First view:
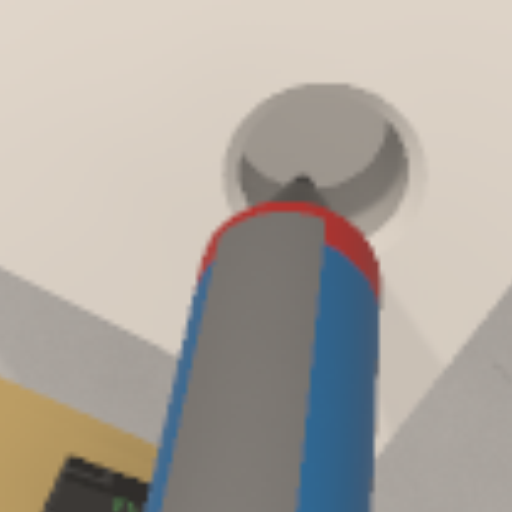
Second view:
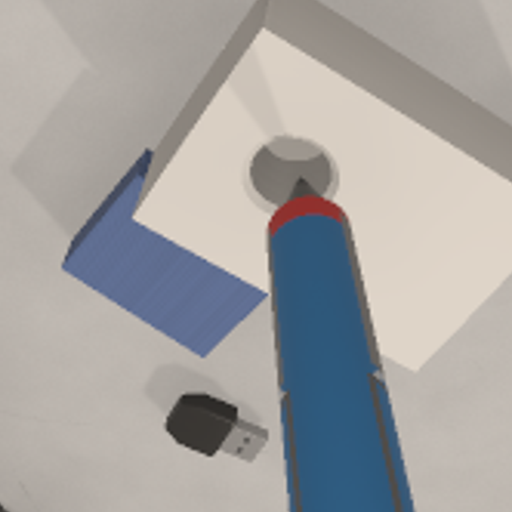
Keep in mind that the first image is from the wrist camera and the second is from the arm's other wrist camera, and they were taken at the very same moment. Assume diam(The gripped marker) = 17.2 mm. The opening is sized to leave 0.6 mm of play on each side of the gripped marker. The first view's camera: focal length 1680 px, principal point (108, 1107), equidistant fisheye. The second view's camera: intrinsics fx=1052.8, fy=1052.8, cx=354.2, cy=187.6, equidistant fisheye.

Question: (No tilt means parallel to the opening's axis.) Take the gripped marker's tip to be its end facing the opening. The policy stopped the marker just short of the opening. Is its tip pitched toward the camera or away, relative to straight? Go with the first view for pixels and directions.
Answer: Its tip is pitched toward the camera.

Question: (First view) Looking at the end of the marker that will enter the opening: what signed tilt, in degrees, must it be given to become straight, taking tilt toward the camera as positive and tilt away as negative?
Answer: -4°

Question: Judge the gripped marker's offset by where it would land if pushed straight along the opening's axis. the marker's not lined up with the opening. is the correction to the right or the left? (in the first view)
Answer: to the right

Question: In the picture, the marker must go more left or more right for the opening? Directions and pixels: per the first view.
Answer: More right
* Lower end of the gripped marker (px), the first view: (303, 181)
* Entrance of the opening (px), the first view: (325, 176)
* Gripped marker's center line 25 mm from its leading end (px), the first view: (289, 284)
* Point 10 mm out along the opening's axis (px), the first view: (333, 206)
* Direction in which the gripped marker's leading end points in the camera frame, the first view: [0.14, -0.82, 0.56]
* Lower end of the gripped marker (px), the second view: (301, 181)
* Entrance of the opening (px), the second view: (290, 177)
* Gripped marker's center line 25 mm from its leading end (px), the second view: (309, 236)
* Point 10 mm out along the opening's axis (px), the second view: (287, 201)
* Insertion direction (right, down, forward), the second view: [0.01, -0.53, 0.85]
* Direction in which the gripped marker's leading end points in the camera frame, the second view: [-0.11, -0.45, 0.89]
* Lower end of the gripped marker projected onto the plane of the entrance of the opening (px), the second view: (301, 178)
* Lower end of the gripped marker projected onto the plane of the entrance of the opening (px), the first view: (302, 177)

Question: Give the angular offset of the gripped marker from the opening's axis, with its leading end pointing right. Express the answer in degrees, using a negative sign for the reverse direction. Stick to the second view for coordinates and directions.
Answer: -6
